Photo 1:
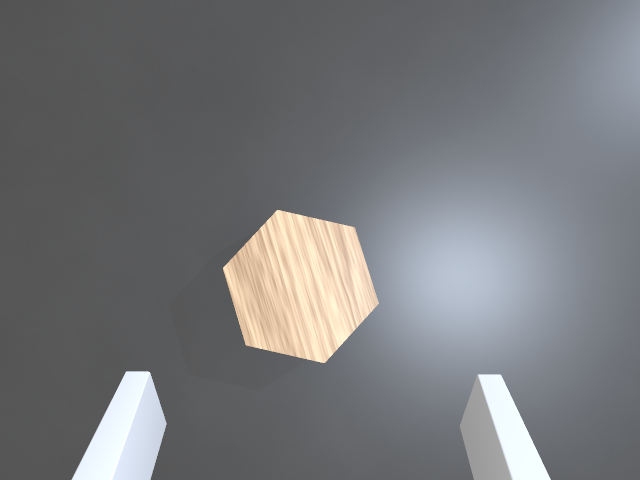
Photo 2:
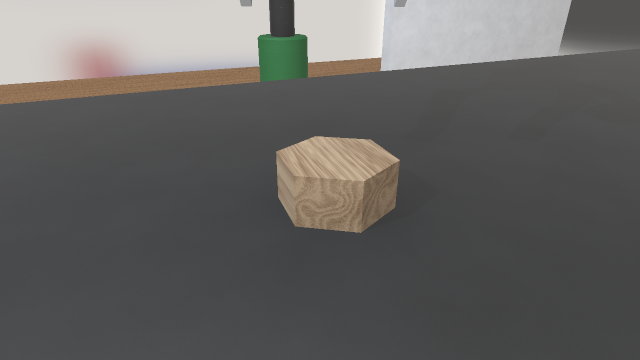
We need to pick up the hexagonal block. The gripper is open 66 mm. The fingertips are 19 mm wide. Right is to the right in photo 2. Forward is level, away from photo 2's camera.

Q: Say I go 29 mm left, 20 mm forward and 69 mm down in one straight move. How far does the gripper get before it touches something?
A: All the way
